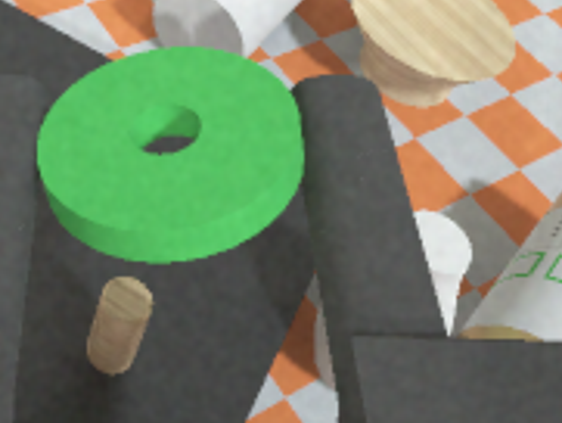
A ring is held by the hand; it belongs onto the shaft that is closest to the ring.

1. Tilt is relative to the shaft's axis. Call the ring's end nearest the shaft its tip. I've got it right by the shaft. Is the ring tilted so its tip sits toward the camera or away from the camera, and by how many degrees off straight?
Tip toward the camera, 3°

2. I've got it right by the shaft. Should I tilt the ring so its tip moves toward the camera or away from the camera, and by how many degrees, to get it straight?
Tip away from the camera, 3°

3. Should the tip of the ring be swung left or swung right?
It should be swung left.

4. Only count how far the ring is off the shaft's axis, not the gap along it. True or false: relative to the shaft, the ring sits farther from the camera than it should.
False

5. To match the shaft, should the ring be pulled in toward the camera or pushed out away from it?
Pushed out

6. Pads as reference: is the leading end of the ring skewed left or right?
Right
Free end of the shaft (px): (127, 298)
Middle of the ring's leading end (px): (171, 159)
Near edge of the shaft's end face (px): (121, 318)
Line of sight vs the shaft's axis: 31 degrees
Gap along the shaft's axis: 46.1 mm
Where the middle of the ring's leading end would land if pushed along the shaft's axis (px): (118, 319)
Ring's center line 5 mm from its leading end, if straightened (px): (178, 138)
